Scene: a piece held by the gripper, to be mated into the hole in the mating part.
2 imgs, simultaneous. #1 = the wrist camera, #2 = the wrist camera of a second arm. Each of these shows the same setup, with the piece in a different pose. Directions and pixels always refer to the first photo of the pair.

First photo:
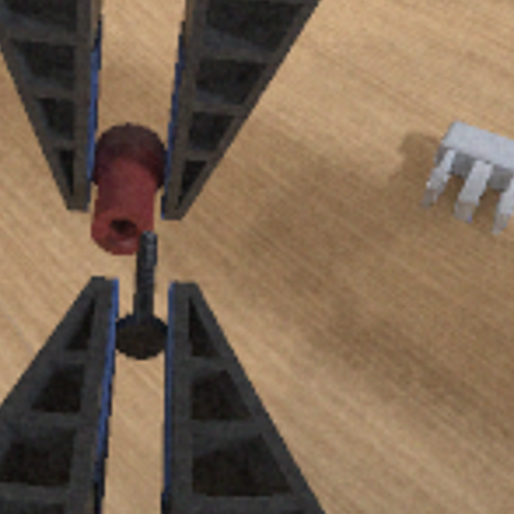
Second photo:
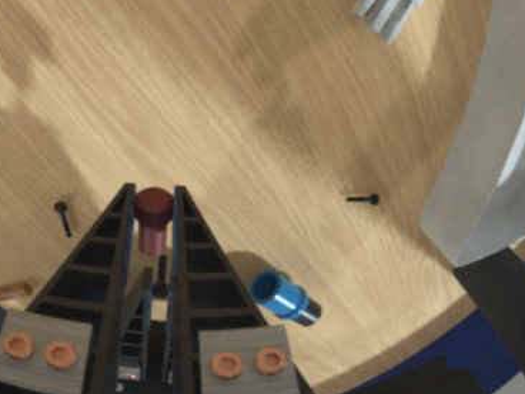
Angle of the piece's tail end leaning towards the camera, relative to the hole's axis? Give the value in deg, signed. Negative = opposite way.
0.0

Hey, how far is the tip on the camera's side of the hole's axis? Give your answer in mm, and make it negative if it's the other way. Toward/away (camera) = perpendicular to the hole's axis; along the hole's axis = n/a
2.1

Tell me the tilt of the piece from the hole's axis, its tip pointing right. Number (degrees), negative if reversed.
0.4
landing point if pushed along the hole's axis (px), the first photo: (149, 225)

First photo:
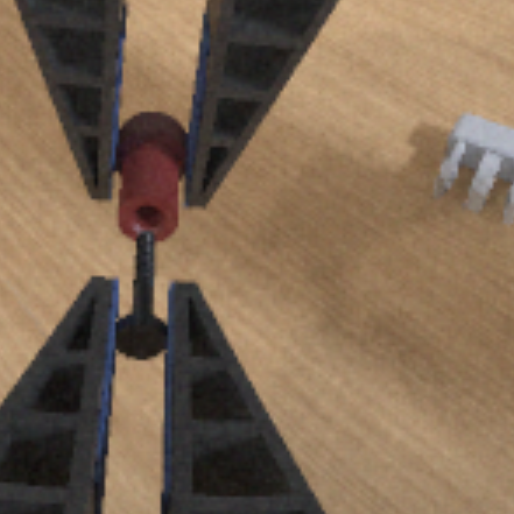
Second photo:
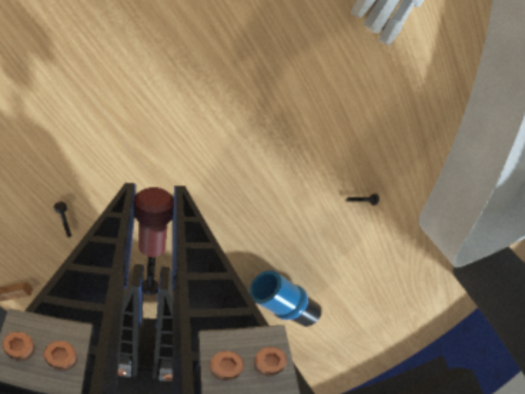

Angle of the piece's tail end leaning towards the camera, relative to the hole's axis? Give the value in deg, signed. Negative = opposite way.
0.0

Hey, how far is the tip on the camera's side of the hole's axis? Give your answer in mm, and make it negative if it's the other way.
0.0

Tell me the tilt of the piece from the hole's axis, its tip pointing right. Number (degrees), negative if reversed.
0.0
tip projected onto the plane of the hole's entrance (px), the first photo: (147, 220)
